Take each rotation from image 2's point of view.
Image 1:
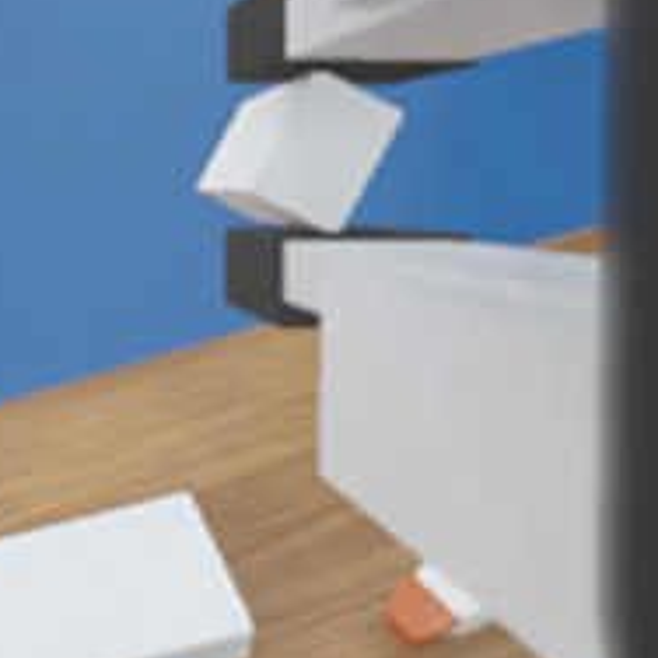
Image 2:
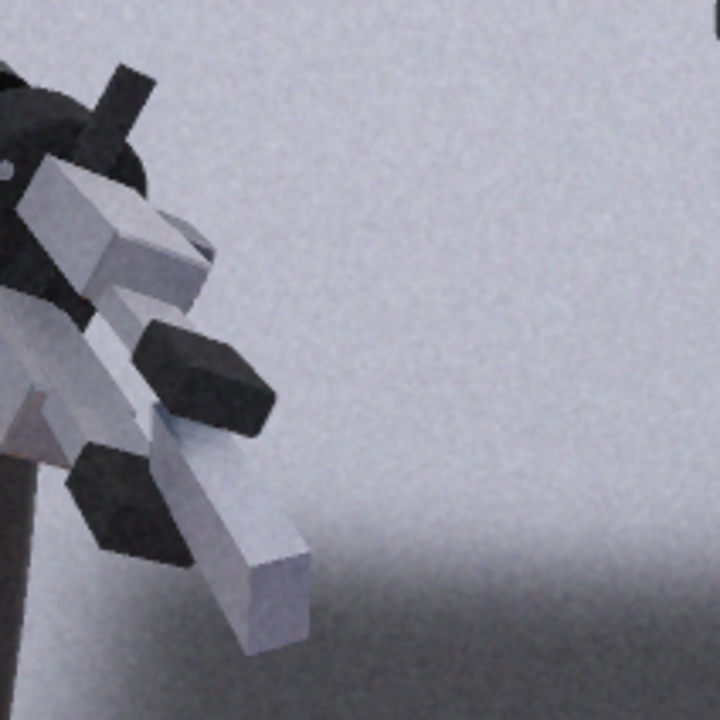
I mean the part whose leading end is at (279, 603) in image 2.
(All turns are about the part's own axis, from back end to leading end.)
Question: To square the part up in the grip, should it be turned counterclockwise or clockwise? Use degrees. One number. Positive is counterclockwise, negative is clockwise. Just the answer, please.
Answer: -27.7
